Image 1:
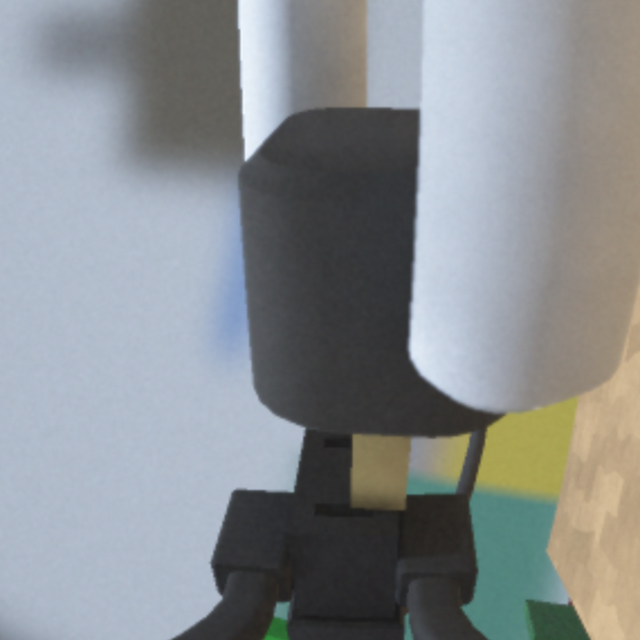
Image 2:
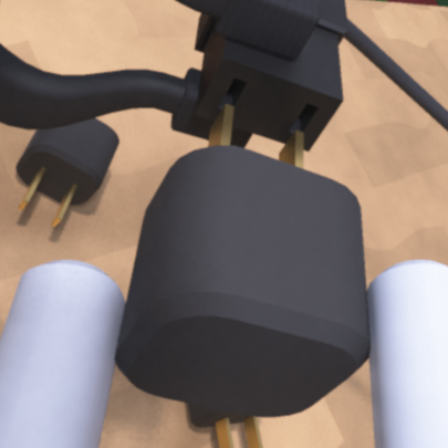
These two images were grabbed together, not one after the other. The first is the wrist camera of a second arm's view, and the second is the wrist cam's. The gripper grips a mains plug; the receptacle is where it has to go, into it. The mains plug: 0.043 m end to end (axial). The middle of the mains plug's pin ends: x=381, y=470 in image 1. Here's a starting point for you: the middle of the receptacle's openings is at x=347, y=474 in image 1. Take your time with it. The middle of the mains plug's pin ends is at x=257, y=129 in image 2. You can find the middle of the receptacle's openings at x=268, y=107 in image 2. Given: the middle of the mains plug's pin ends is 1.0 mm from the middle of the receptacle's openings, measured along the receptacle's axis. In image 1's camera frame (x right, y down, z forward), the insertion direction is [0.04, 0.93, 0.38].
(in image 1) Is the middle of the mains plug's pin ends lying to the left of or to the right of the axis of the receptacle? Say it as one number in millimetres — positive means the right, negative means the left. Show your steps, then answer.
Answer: Tip at x=381, y=470, receptacle at x=347, y=474
Gap along the axis ≈ 1.0 mm
Pushed straight in, it lands at x=381, y=476
Its miss has a component of 33.7 px to the right
Scale that way ≈ 7.83 px/mm
Offset = 33.7 / 7.83 = 4.3 mm
So: 4.3
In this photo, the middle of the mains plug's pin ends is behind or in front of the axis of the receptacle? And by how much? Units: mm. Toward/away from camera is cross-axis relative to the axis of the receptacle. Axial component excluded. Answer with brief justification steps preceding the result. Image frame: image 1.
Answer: Image 1: tip at x=381, y=470, receptacle at x=347, y=474
Image 2: tip at x=257, y=129, receptacle at x=268, y=107
Let g be the gap along the axis, d the offset away from image 1's camera, and s the offset to the right in image 1
s ≈ 4.3 mm
In image 1 it looks 0.3 mm out along the axis: 0.72 g + 0.7 d - 0.03 s = 0.3
In image 2 it looks -1.8 mm across the axis (right is positive): 0.94 d - 0.34 s = -1.8
Solving: g = 0.9 mm, d = -0.4 mm
So: In front, 0.4 mm
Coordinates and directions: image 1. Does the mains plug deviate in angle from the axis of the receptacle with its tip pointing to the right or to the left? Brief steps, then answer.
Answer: Tip at x=381, y=470
30 mm back along its center line: x=391, y=257
If it were straight, that would be at x=380, y=256
The difference has a component of 10.4 px to the right
At about 9.75 px/mm, that's 10.4 / 9.75 = 1.1 mm
Its tail end leans asin(1.1 / 30) = 2° that way, so its tip points to the left
So: Left
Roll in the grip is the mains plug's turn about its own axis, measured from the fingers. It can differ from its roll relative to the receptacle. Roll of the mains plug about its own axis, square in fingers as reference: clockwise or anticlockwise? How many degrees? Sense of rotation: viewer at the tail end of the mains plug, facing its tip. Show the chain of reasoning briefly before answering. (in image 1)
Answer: Across its tip, its midline runs from x=356, y=469 to x=405, y=472
Square in the fingers, that would run from x=358, y=477 to x=403, y=464
So it's rolled about 28° clockwise
So: Clockwise, 28 degrees
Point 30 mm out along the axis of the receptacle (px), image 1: x=339, y=264
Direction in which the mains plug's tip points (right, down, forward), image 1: [0.01, 0.92, 0.39]
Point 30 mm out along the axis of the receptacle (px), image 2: x=265, y=256
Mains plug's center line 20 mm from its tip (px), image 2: x=250, y=224
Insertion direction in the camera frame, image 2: [-0.02, -0.71, 0.70]
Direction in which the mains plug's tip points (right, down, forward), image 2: [0.00, -0.73, 0.68]
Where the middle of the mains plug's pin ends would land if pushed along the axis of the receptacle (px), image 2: x=257, y=125
